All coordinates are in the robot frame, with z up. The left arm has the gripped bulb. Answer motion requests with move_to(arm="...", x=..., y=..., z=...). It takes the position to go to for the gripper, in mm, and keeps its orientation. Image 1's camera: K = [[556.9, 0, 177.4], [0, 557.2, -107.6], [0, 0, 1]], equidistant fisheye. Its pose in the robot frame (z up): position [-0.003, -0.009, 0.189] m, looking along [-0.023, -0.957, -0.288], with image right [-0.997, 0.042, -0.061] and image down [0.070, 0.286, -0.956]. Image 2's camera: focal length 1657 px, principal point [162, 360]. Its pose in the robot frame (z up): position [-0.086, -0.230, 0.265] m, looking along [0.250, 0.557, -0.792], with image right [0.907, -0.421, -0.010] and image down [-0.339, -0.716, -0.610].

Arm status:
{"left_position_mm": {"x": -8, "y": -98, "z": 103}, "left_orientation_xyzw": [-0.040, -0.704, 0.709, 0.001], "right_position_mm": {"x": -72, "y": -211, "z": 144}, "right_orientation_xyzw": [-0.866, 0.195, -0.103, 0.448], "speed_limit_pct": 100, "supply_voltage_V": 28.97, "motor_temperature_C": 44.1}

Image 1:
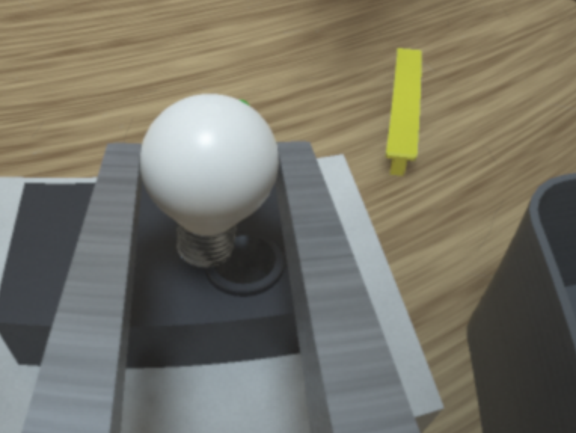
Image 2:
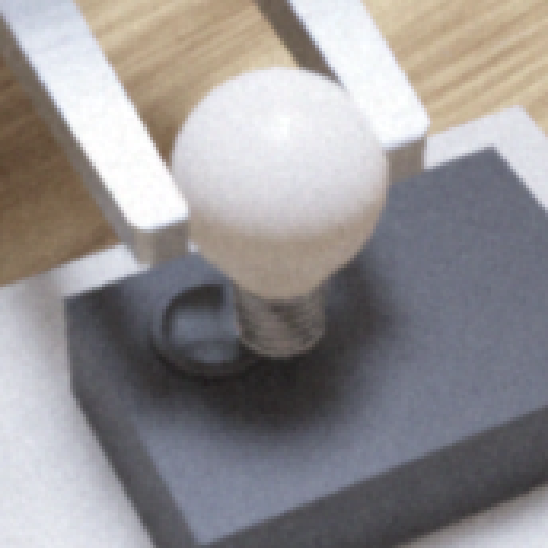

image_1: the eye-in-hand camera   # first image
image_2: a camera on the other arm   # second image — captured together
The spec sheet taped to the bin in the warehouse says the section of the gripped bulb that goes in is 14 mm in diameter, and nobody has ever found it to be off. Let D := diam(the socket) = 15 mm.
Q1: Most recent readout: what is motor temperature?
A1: 44.1 C
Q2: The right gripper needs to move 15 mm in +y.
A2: move_to(arm="right", x=-72, y=-196, z=144)
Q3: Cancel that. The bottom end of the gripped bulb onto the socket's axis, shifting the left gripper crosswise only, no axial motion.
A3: move_to(arm="left", x=-17, y=-93, z=103)
